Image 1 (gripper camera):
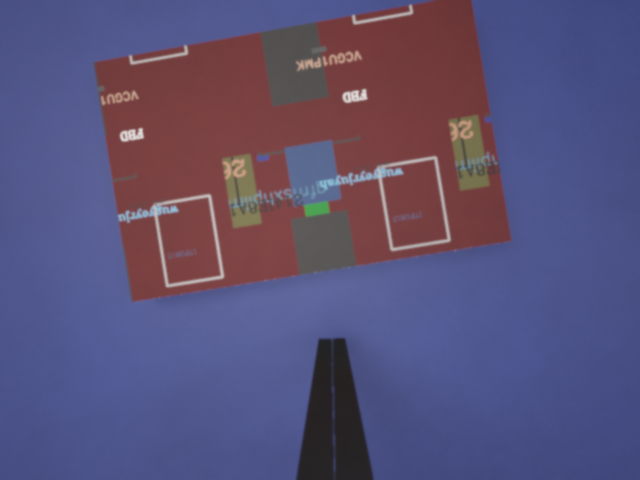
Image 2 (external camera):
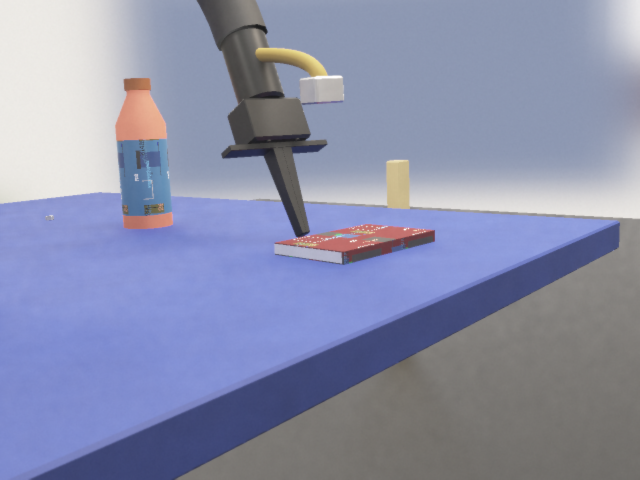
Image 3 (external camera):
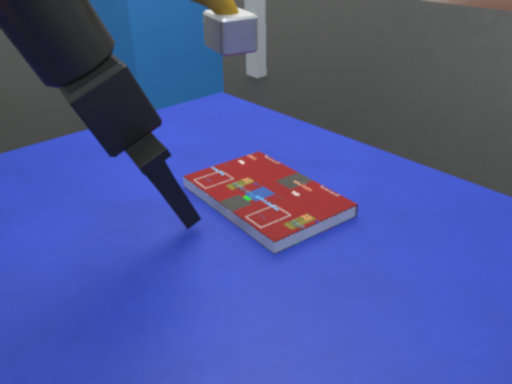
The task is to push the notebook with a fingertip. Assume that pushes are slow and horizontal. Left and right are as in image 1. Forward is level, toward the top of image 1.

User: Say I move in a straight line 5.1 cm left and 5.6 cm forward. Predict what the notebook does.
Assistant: It slides, and turns clockwise by about 30° (seen from above).
